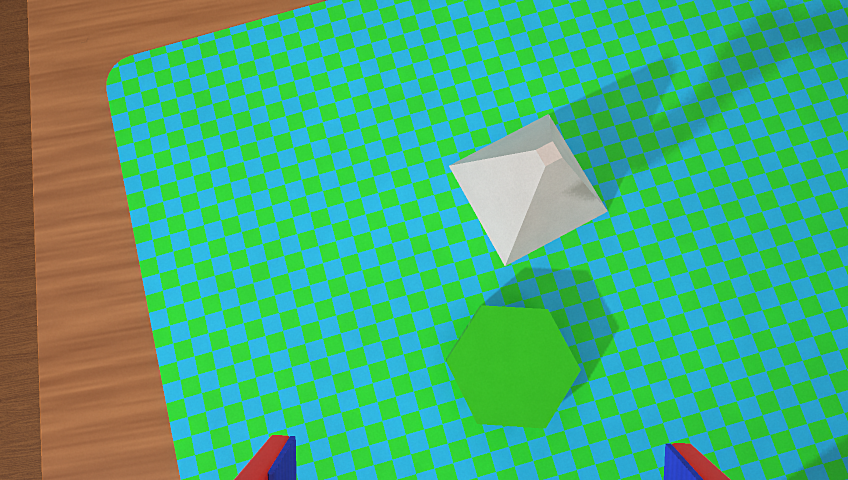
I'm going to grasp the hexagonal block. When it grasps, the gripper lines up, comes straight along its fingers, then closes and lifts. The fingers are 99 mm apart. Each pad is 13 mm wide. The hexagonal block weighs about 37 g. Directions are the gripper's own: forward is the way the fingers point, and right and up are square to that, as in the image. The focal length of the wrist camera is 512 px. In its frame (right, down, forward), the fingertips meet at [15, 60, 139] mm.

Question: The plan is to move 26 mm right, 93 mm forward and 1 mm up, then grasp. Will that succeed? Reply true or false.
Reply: true

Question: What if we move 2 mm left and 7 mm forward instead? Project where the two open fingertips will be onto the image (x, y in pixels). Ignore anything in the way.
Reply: [294, 445] and [644, 452]

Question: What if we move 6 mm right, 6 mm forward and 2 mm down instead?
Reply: [323, 452] and [675, 459]
